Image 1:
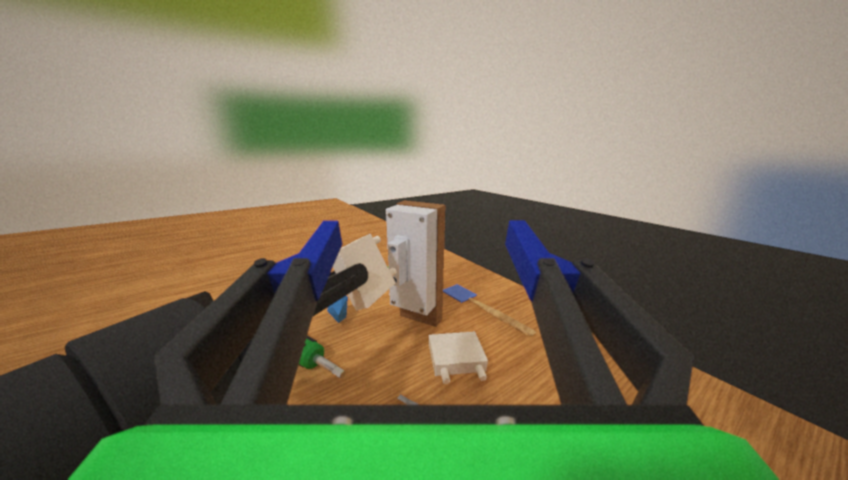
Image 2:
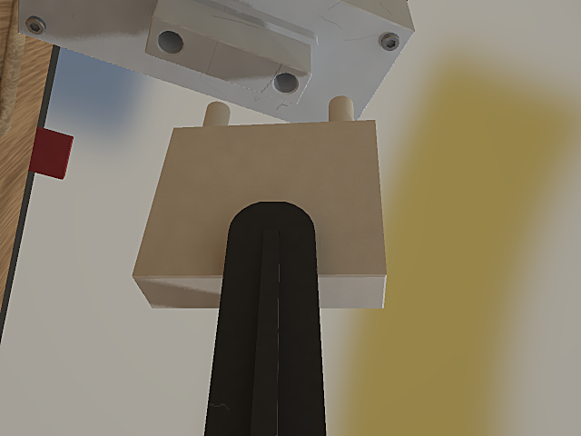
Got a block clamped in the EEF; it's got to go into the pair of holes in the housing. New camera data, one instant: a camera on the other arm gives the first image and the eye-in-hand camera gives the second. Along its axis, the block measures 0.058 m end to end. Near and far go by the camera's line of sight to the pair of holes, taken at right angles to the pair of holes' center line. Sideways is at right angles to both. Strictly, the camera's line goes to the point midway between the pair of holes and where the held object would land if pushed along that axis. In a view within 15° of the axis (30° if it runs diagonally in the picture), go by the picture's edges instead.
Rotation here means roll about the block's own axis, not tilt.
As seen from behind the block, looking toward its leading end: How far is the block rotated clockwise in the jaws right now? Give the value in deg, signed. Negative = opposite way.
-5
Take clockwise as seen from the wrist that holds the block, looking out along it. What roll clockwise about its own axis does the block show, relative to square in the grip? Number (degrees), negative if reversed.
-5
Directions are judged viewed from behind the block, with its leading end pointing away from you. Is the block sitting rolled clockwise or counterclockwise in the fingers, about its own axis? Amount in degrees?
5° counterclockwise
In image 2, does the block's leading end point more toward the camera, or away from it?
Away
